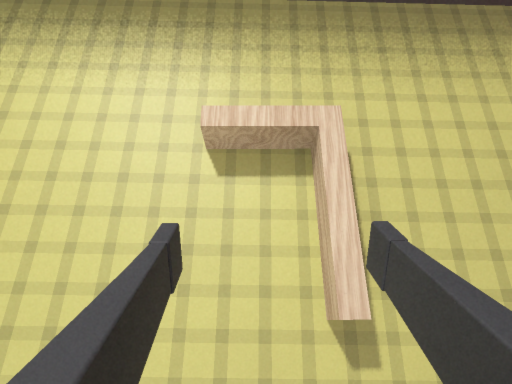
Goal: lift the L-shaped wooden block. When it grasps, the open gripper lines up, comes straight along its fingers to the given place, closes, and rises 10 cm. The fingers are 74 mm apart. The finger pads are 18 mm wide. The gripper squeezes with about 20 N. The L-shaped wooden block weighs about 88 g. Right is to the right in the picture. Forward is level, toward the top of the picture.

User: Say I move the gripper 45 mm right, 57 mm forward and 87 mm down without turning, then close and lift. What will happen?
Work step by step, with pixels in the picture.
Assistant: Open fingertips: (275, 195) and (377, 194)
Their height above the table: 18 mm
Way in: clear.
The fingers overlap it by 27 mm from their tips.
Width at the pads: 18 mm
Once gripped, the pads press on it head-on.
Weight: about 88 g
Center of mass: (304, 175)
The pads can hold that.
Answer: It's held firmly, and lifts cleanly.

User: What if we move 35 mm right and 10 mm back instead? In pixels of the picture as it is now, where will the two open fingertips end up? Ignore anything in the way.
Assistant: (271, 272) and (462, 270)

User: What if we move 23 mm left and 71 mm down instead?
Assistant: (168, 272) and (290, 270)

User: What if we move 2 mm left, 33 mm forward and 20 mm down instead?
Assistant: (191, 189) and (340, 188)

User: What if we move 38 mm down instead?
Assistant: (196, 263) and (342, 261)

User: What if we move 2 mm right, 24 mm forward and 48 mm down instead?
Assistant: (206, 222) and (337, 221)

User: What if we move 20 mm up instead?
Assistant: (168, 233) and (389, 231)

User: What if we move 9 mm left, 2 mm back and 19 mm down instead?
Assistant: (170, 260) and (335, 258)

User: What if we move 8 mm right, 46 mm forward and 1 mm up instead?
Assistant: (208, 144) and (372, 143)
